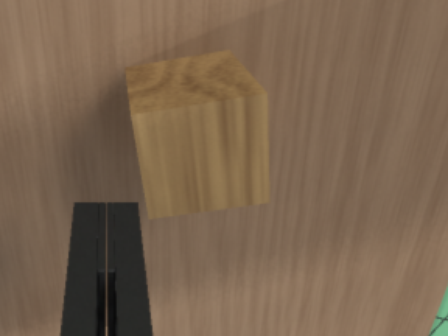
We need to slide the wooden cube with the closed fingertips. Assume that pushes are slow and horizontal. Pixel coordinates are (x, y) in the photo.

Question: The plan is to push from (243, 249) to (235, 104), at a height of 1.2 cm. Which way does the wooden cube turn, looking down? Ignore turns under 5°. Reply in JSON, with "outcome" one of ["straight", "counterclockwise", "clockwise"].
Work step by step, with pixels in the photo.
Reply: In the photo, it goes mostly up.
The center of mass is at (191, 129). Projected to the push's height, it's at (187, 119).
The push's line passes right of the center of mass.
Pushing up, right of the center of mass, turns it counterclockwise.
Answer: {"outcome": "counterclockwise"}
